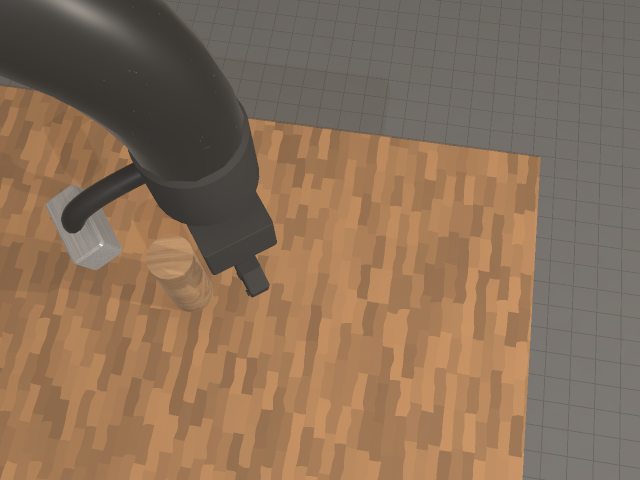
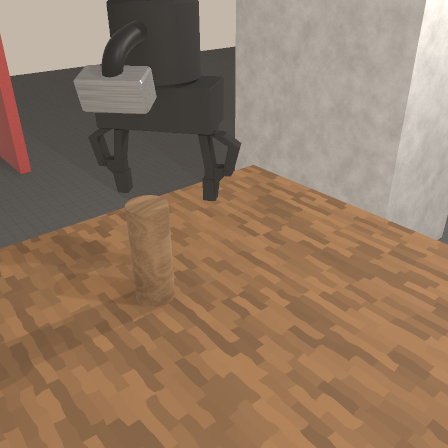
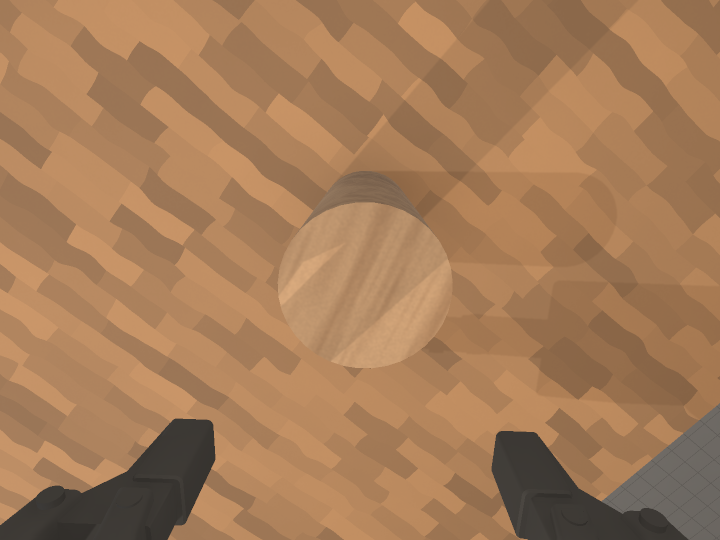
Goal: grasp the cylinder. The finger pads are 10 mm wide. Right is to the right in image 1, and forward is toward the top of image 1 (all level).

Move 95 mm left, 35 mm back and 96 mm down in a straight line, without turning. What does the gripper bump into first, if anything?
The cylinder
